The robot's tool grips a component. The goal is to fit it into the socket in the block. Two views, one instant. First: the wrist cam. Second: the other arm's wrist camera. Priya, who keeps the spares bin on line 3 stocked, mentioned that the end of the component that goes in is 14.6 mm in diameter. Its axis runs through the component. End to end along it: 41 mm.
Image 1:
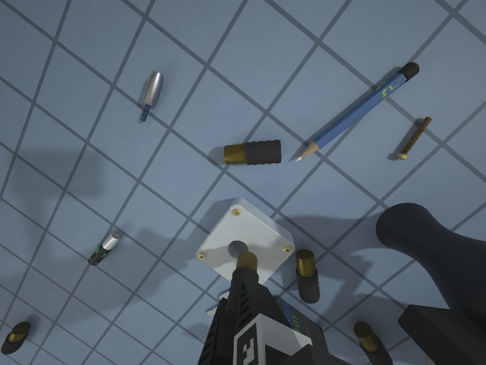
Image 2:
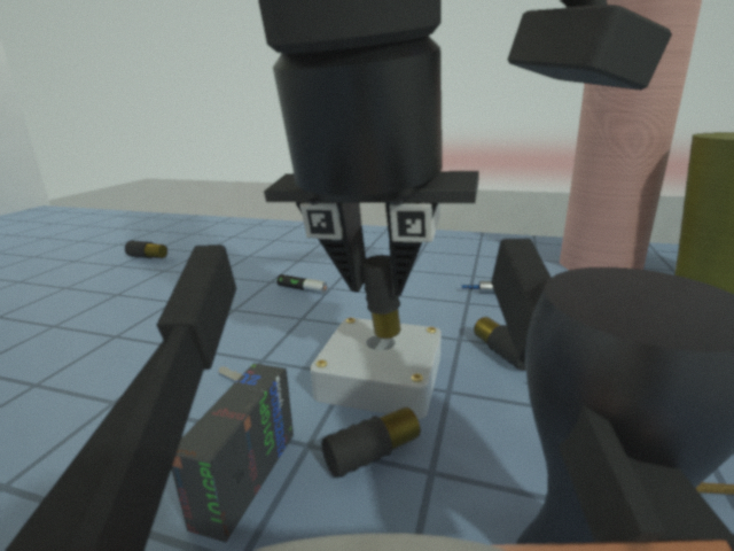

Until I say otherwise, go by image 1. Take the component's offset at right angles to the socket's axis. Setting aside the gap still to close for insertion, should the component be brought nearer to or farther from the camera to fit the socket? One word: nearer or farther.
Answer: farther
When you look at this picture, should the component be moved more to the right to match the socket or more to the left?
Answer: left
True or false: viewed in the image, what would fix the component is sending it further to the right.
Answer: False
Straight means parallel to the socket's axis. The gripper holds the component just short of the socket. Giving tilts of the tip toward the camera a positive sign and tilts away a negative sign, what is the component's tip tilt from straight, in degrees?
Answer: +7°
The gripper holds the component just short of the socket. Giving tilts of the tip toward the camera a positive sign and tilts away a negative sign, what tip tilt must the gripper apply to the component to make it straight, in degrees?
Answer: -7°
